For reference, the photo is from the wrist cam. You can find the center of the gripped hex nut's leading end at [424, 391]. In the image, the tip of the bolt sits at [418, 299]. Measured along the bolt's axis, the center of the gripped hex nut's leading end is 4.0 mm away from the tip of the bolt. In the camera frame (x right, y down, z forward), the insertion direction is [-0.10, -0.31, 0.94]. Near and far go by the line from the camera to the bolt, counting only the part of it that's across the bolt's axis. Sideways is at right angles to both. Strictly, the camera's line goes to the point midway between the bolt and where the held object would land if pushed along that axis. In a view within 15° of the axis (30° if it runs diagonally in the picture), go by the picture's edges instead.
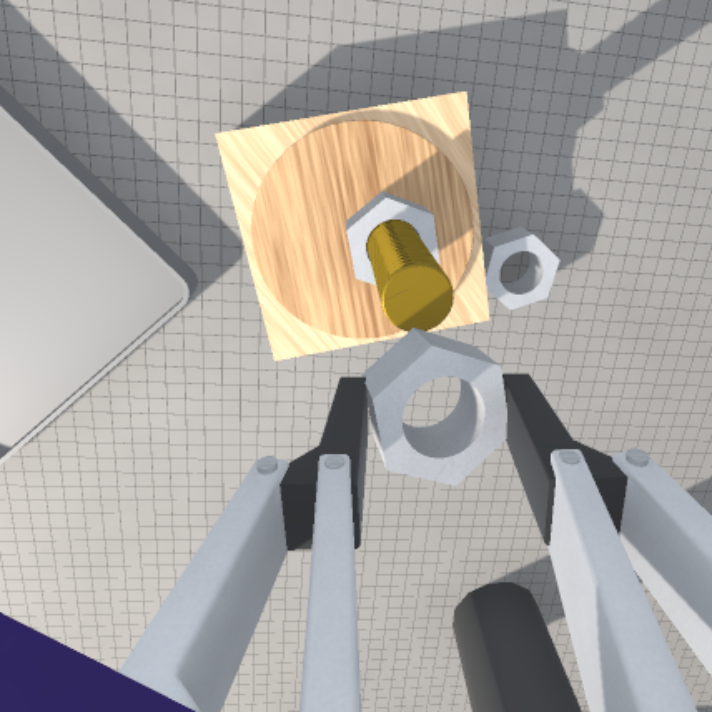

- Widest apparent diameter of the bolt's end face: 69 px
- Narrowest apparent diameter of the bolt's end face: 64 px
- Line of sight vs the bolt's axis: 22°
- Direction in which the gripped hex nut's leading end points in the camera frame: [-0.21, -0.17, 0.96]
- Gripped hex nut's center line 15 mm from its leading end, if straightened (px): [433, 417]
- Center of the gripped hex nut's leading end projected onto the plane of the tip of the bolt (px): [422, 385]

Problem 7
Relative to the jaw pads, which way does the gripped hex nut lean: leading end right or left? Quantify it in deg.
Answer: 12° left

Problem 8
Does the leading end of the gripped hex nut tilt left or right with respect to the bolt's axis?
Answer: Left

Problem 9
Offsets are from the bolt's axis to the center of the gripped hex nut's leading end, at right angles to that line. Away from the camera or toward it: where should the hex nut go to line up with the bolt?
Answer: Toward it

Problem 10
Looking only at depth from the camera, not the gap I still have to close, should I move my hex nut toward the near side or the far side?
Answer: Toward the near side.

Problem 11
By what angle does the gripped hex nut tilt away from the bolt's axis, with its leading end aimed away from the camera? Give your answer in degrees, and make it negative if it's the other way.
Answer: +6

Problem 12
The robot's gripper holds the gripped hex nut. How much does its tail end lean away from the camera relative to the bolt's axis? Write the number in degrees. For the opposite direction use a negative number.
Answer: -6
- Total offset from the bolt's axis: 30.6 mm
